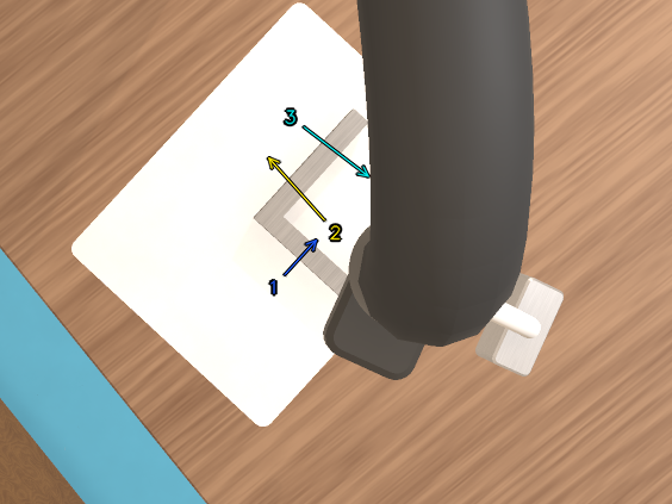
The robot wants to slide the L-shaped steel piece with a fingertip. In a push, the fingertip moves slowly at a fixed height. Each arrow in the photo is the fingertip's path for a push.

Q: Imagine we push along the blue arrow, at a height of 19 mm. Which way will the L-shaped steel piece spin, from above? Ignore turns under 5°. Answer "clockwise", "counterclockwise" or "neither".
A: counterclockwise
